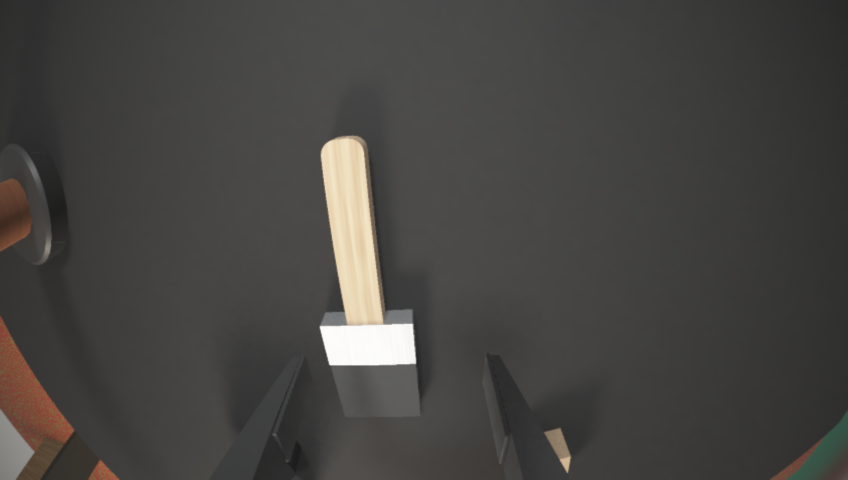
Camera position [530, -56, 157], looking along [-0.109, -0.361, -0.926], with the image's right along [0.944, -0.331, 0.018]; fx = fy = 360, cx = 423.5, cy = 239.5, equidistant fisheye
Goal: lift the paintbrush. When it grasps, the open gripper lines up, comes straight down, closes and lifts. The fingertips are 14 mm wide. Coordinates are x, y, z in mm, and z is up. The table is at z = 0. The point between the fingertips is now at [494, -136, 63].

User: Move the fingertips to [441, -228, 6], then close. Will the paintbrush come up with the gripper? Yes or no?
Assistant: No

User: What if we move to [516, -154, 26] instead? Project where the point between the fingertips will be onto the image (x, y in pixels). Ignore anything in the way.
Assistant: [460, 330]
